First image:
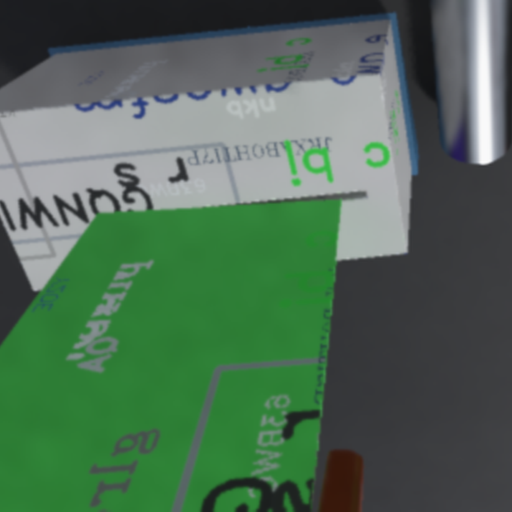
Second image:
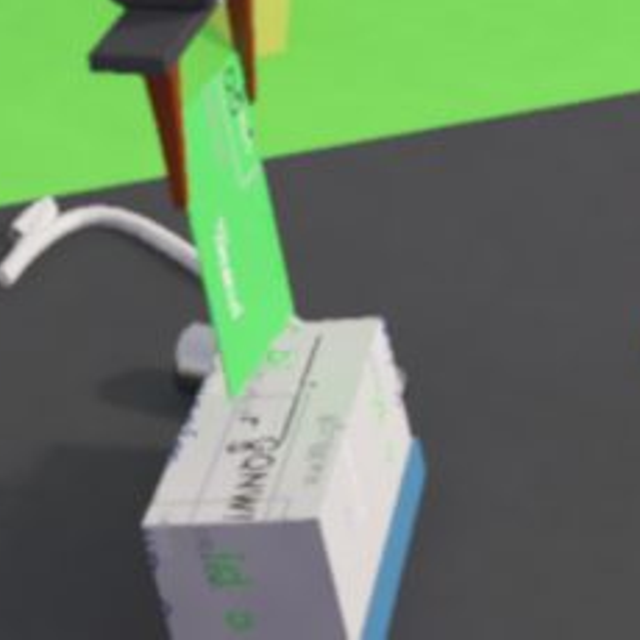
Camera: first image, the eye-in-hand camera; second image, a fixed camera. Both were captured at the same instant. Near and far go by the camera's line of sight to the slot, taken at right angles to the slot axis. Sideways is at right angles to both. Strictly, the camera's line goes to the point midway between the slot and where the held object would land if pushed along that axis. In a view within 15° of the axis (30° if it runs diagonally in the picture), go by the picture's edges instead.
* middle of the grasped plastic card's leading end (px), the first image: (222, 207)
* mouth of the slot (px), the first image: (257, 205)
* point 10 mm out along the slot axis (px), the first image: (247, 228)
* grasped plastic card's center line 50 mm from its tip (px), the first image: (152, 376)
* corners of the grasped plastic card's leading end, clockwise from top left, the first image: (104, 211), (335, 199), (335, 202), (105, 215)
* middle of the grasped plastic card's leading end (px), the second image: (263, 356)
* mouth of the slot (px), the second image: (300, 385)
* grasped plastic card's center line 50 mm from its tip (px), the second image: (228, 201)
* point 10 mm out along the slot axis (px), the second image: (293, 356)
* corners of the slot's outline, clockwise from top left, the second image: (314, 336), (321, 335), (283, 440), (277, 440)
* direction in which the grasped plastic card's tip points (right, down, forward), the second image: [0.20, 0.96, 0.19]
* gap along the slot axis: 12.6 mm
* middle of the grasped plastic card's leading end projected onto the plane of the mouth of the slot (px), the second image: (272, 393)
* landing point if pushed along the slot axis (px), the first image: (237, 179)

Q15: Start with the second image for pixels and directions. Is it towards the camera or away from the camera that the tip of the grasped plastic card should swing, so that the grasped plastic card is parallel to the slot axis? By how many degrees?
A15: away, 3.9°

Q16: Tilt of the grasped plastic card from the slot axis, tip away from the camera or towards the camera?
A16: towards

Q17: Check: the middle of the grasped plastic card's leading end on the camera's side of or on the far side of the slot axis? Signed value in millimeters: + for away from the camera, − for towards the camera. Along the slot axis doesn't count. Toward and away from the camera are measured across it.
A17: -0.3

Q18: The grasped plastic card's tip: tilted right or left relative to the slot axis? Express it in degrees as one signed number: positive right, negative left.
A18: -1.3

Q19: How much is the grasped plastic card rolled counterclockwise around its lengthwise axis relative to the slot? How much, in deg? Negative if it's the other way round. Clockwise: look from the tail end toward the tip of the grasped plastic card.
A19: -5.5

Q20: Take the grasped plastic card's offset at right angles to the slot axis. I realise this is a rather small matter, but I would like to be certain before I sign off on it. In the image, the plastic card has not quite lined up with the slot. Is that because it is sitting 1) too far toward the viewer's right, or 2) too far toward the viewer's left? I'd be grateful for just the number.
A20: 2
